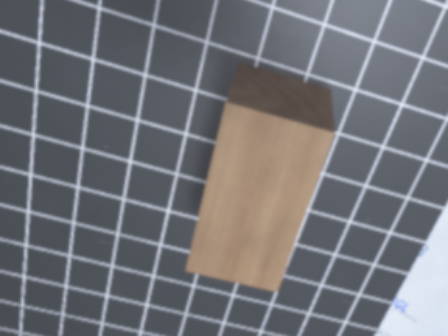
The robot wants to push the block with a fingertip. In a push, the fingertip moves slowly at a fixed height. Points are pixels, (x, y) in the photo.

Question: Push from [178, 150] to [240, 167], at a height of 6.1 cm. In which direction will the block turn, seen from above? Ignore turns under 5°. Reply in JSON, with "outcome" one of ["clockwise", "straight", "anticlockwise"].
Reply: {"outcome": "clockwise"}
